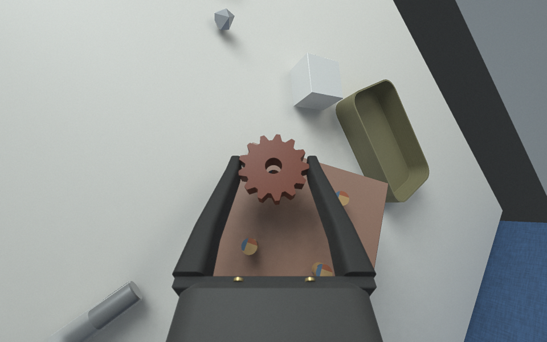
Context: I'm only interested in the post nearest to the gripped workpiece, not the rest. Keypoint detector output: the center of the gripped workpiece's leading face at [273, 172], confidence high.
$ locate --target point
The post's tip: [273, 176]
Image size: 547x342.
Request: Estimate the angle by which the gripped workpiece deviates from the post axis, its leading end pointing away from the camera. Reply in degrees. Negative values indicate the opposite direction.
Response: 0

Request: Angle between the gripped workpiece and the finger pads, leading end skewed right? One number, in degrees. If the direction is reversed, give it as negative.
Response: 0
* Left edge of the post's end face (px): [266, 176]
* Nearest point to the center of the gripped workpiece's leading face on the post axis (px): [273, 172]
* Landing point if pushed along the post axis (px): [273, 176]
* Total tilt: 0°
